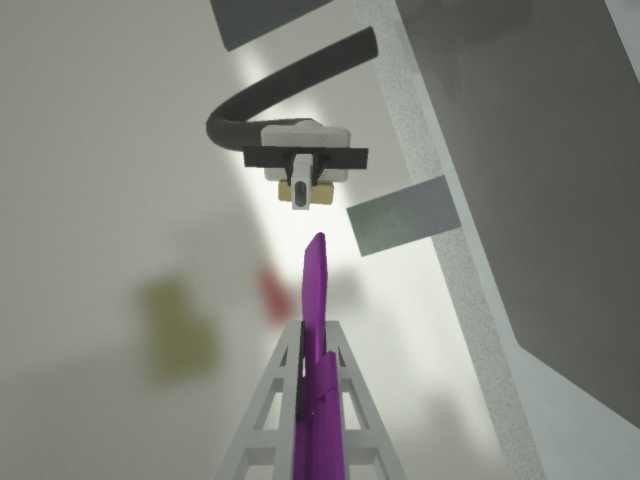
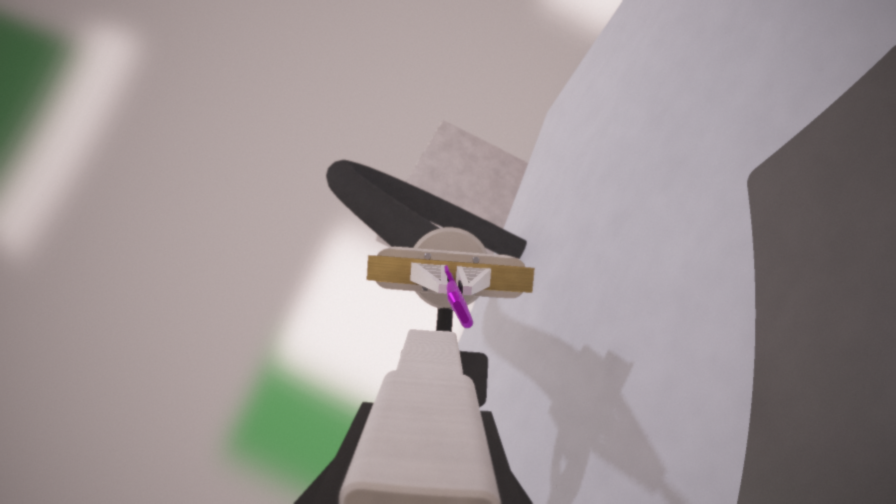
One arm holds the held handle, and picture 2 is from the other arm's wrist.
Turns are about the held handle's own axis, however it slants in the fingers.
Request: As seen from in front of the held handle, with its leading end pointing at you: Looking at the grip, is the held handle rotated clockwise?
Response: No
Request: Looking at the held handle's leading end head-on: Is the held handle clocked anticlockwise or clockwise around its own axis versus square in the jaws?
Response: Anticlockwise
